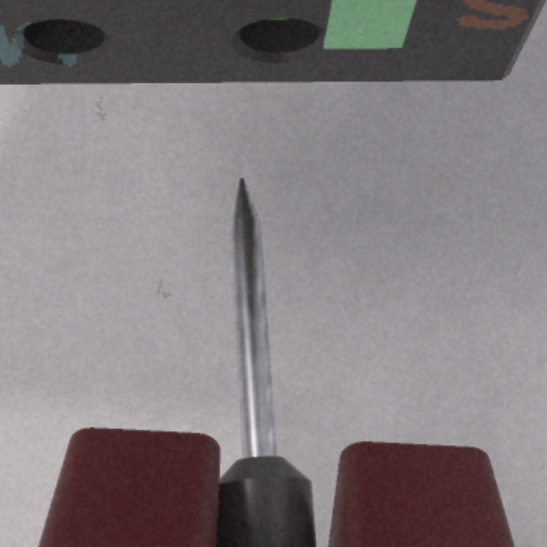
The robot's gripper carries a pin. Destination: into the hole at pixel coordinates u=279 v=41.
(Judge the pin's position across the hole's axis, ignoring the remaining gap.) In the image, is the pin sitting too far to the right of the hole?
No
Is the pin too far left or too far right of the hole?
left
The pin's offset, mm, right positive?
-2.7 mm
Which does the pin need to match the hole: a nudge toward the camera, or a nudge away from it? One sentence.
It needs a nudge toward the camera.
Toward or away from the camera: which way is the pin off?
Away from the camera
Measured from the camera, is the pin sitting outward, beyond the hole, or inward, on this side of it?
Outward
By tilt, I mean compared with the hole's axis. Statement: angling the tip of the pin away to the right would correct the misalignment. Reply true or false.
true
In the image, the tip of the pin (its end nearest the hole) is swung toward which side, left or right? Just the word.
left
